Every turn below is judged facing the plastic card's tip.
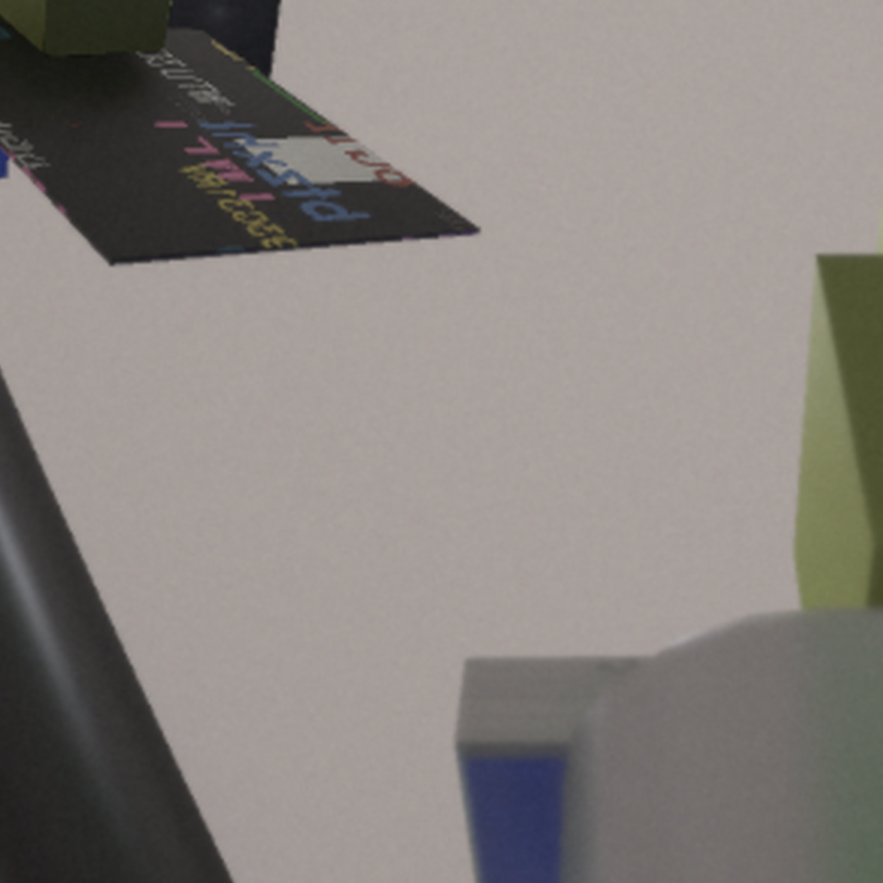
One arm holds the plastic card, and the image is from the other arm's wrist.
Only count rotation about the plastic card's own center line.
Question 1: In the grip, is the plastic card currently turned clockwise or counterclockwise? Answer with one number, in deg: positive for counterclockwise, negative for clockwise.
-5
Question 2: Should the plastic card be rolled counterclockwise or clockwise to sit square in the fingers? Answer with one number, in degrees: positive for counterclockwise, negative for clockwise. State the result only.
5
